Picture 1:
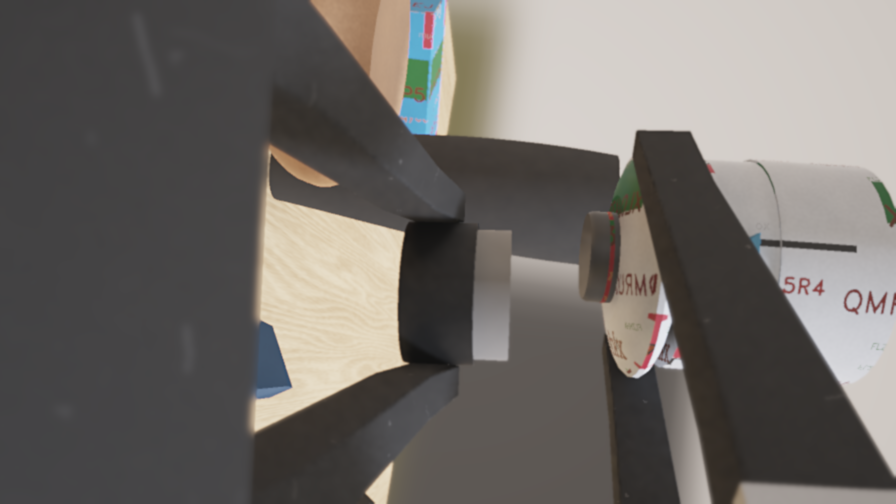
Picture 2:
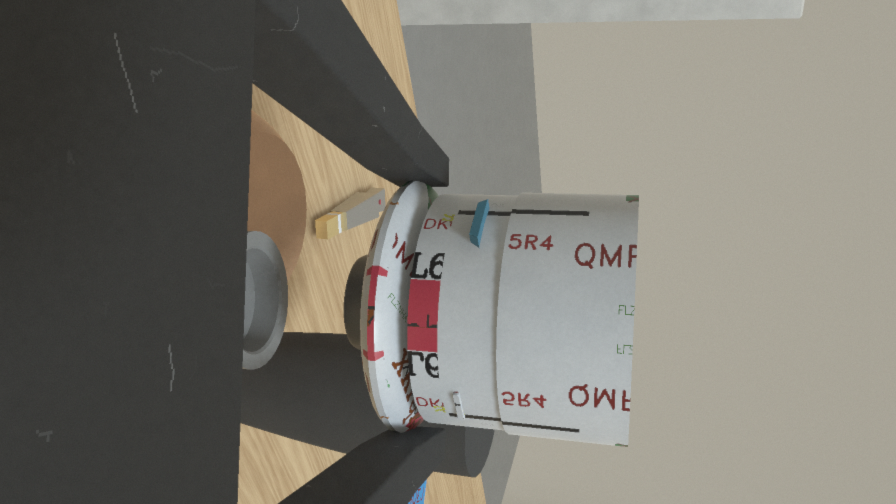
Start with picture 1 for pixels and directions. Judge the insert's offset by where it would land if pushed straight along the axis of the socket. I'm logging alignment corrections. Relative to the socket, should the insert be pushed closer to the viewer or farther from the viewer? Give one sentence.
It should be pushed closer to the viewer.
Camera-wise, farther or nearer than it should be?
Farther
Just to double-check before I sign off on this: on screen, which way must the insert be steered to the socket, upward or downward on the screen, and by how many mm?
Downward, 10.1 mm
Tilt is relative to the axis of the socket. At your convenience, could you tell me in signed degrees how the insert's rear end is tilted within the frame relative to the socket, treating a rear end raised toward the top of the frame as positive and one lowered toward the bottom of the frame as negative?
-2.4°
